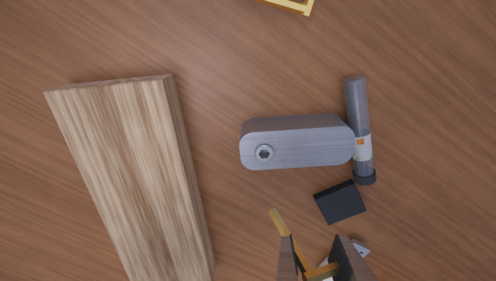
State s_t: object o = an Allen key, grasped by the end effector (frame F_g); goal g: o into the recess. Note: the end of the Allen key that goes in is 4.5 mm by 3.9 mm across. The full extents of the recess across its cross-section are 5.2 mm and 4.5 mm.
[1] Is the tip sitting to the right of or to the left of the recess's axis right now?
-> Right
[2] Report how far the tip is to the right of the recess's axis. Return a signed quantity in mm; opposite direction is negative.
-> 1
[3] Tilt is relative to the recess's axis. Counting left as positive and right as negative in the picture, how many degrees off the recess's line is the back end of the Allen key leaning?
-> -18°
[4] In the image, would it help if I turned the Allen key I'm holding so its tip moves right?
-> Yes
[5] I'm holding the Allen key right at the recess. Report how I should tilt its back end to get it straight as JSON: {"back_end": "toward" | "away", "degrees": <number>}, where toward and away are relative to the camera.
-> {"back_end": "toward", "degrees": 7}
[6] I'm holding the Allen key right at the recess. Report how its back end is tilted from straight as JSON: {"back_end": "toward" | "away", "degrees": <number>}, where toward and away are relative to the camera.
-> {"back_end": "away", "degrees": 7}
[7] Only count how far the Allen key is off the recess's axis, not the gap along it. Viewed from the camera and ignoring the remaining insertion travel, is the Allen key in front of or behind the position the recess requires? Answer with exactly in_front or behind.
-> behind
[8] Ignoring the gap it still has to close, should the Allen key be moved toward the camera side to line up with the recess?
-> Yes
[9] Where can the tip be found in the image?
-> (272, 210)
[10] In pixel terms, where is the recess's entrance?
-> (264, 154)
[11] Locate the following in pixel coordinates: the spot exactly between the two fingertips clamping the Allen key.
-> (310, 247)
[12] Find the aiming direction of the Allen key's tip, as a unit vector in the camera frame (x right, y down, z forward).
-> [-0.32, -0.47, 0.83]
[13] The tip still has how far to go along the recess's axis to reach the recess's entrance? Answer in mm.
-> 9 mm
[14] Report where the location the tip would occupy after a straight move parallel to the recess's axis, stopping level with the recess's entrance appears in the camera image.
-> (271, 198)
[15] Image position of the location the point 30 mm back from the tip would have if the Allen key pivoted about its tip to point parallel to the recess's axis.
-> (279, 269)
